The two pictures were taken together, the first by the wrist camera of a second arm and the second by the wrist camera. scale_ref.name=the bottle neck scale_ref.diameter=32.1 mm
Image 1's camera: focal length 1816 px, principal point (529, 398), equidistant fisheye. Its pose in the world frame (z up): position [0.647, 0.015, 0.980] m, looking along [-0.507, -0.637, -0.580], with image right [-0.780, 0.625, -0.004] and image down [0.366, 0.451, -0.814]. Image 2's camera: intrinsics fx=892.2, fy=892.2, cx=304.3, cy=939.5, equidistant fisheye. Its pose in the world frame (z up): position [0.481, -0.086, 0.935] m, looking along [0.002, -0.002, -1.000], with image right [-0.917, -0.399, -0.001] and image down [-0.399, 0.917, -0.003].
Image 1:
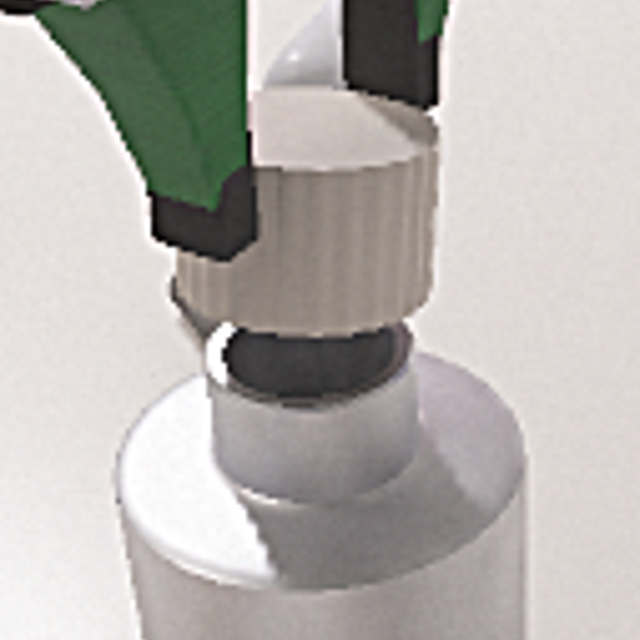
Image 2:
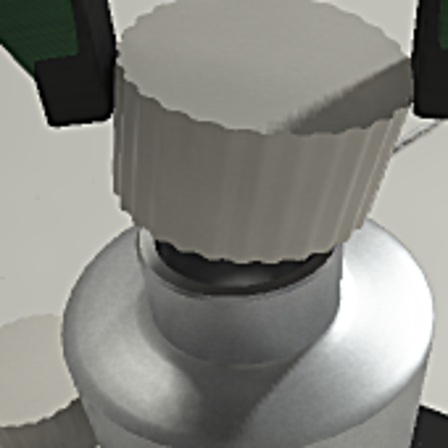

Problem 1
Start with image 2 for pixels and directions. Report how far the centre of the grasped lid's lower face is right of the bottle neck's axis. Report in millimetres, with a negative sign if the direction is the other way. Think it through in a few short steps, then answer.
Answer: Bottom at (244, 178), bottle neck at (239, 228)
Gap along the axis ≈ 10.4 mm
Pushed straight on, it lands at (247, 224)
Its miss has a component of 9.0 px right
Scale that way ≈ 6.56 px/mm
Offset = 9.0 / 6.56 = 1.4 mm
So: +1.4
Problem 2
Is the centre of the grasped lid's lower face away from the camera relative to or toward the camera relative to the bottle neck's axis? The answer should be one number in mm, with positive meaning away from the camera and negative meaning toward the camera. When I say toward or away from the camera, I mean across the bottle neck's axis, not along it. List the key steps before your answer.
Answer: Image 2: bottom at (244, 178), bottle neck at (239, 228)
Image 1: bottom at (303, 283), bottle neck at (309, 347)
Let g be the gap along the axis, d the offset away from image 2's camera, and s the offset to the right in image 2
s ≈ 1.4 mm
In image 2 it looks 8.0 mm out along the axis: 0.72 g + 0.69 d = 8.0
In image 1 it looks 0.0 mm across the axis (right is positive): -0.85 d + 0.52 s = 0.0
Solving: g = 10.3 mm, d = 0.9 mm
So: +0.9
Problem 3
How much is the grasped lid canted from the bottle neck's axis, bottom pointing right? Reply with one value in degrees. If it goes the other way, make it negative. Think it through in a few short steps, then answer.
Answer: Bottom at (244, 178)
20 mm back along its center line: (264, 78)
If it were straight, that would be at (236, 77)
The difference has a component of 28.1 px right
At about 7.9 px/mm, that's 28.1 / 7.9 = 3.6 mm
Its top leans asin(3.6 / 20) = 10° that way, so its bottom points left
So: -10
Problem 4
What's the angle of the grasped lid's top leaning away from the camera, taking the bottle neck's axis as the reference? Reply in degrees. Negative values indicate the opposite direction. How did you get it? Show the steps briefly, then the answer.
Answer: If it were straight, the grasped lid would be seen about 49° from end-on
It's seen about 49° from end-on
Its top leans 49 - 49 = 0°
So: 0
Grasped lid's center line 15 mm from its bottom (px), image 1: (307, 187)
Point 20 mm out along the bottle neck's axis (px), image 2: (230, 136)
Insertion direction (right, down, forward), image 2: [0.00, 0.00, 1.00]
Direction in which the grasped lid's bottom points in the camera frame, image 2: [-0.18, 0.00, 0.98]
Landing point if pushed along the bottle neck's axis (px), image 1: (308, 341)
